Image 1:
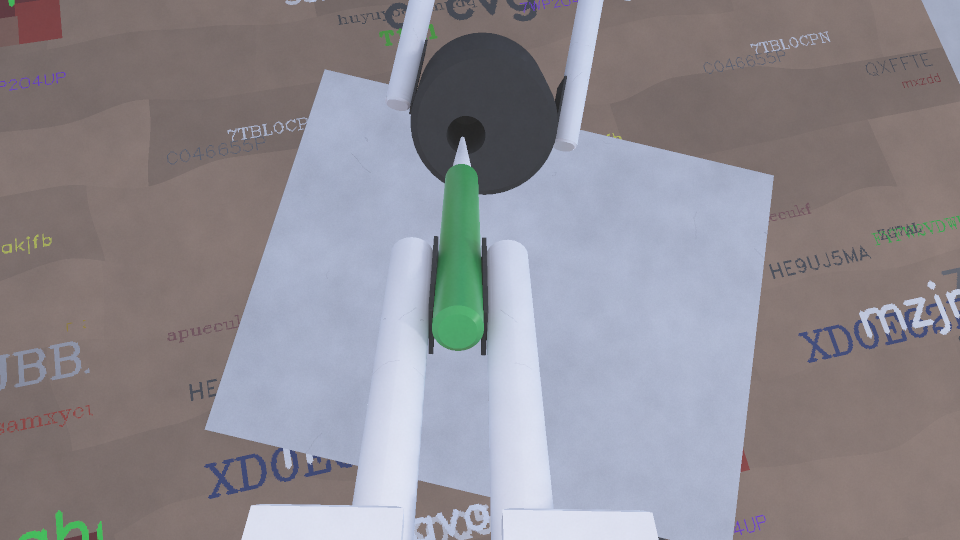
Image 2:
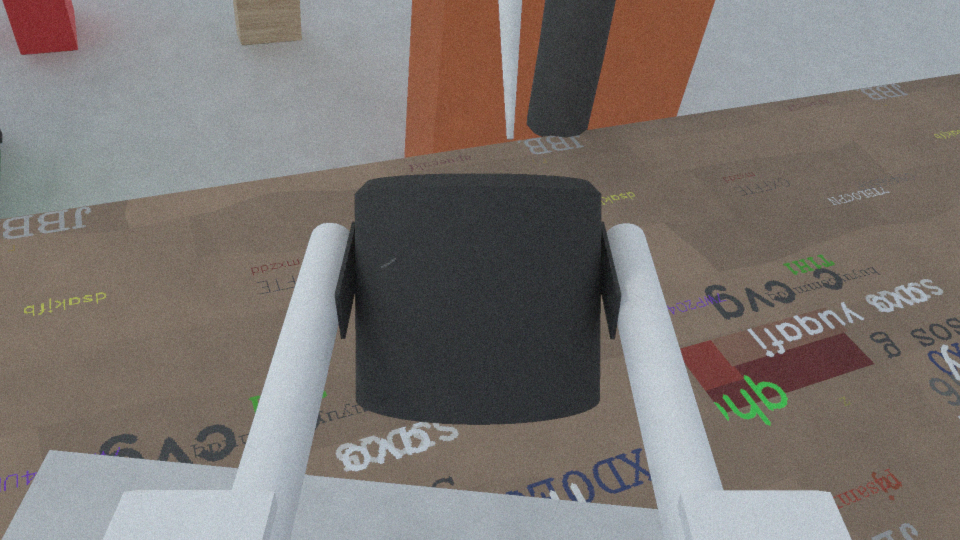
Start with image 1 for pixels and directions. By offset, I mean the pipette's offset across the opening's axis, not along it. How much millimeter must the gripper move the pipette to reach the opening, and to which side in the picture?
1.0 mm to the right
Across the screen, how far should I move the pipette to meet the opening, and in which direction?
1.0 mm to the right
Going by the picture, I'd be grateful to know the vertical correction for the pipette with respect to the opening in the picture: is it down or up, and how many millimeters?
Down, 1.2 mm
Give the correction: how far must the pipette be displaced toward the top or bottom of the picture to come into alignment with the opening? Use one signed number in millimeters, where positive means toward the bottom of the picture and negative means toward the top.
+1.2 mm
